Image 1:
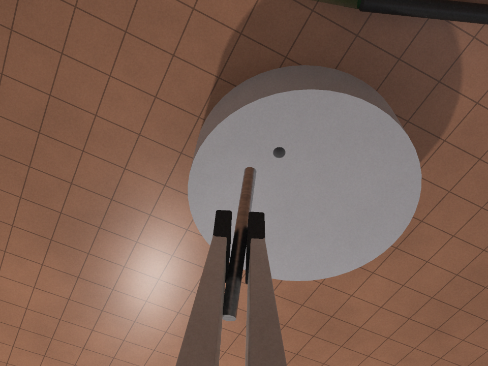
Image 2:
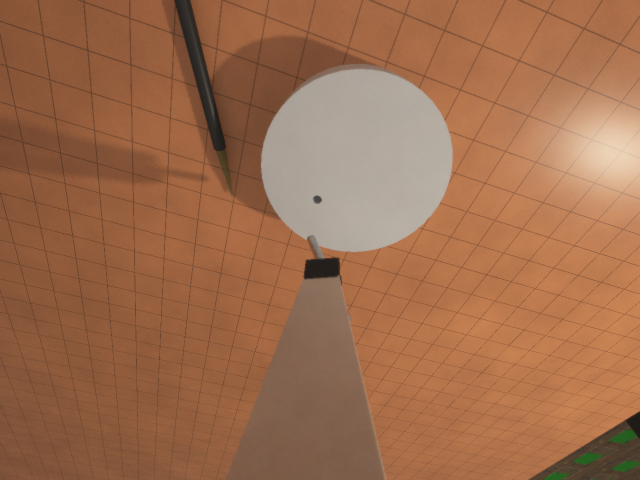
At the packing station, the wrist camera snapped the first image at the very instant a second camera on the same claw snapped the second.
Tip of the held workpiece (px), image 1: [250, 171]
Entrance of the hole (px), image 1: [279, 152]
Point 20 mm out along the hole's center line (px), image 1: [281, 181]
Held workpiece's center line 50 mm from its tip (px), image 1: [229, 310]
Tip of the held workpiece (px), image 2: [311, 238]
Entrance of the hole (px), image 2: [317, 199]
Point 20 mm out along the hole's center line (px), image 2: [314, 218]
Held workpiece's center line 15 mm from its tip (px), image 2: [319, 257]
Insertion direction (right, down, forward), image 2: [0.02, -0.54, 0.84]
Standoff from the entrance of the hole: 2.0 cm
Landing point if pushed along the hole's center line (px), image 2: [313, 218]
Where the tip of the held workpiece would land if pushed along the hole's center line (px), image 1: [251, 143]
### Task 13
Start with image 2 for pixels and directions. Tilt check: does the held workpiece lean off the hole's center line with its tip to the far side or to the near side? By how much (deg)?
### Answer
Near side, 1°
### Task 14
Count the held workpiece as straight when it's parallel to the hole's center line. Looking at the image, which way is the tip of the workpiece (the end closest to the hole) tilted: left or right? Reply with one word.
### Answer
left
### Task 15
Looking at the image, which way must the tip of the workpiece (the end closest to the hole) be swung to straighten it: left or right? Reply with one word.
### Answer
right
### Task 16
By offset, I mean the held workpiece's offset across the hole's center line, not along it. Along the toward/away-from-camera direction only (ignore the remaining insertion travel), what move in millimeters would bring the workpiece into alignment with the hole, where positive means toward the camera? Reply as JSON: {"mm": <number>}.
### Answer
{"mm": 11}
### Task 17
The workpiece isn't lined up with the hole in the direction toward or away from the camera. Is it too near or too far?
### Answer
Too far
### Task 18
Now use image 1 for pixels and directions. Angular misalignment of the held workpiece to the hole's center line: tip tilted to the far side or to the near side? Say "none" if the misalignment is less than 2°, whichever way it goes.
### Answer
Near side
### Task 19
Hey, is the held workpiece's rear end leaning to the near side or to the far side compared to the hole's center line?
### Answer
Far side
